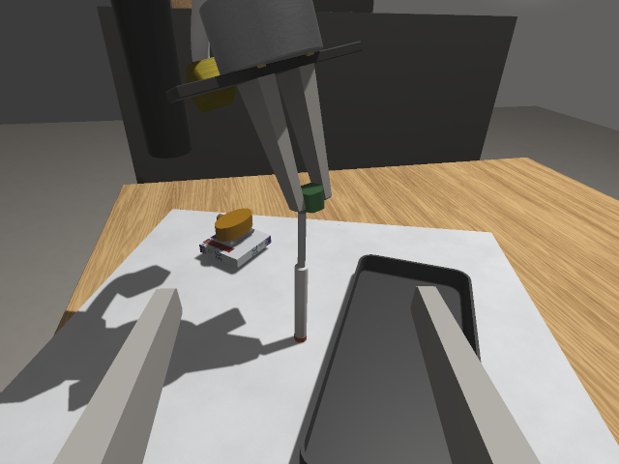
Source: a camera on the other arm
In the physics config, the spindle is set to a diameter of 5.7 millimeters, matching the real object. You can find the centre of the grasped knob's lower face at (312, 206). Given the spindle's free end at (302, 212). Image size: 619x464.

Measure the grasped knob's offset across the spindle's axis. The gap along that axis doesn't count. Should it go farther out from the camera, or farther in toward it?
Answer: Farther in toward the camera, 5.9 mm.
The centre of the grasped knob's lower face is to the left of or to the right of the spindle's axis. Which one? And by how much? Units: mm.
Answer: right, 7.1 mm
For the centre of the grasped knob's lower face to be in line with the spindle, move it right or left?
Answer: left
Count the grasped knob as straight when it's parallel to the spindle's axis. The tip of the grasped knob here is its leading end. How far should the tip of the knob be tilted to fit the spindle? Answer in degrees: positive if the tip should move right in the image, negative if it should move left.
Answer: -7°
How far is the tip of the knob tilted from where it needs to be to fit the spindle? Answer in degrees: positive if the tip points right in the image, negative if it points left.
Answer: +7°
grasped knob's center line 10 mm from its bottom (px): (311, 194)
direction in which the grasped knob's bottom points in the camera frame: [0.11, 0.83, 0.55]
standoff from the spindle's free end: 1.3 mm
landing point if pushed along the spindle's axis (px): (312, 208)
